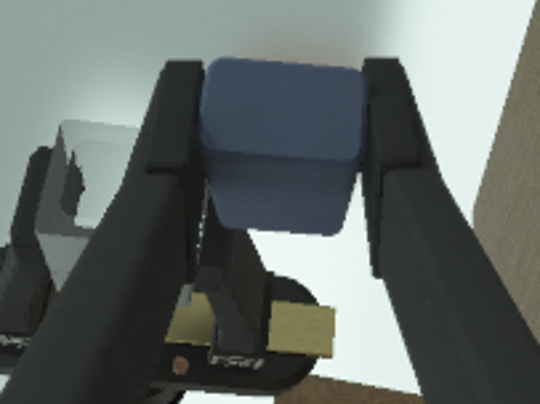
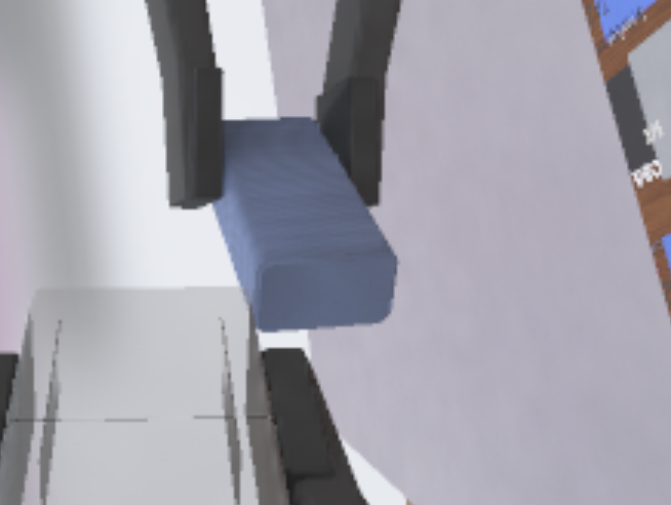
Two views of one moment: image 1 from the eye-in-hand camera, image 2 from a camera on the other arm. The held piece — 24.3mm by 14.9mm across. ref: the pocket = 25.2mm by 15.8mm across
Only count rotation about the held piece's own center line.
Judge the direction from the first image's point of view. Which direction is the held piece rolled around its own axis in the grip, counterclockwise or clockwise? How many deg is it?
Clockwise, 6 degrees
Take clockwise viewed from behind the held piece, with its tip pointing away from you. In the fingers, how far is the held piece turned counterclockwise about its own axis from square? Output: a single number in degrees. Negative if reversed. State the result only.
-6
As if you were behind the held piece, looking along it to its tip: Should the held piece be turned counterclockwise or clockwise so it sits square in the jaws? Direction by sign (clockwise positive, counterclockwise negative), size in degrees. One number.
-6
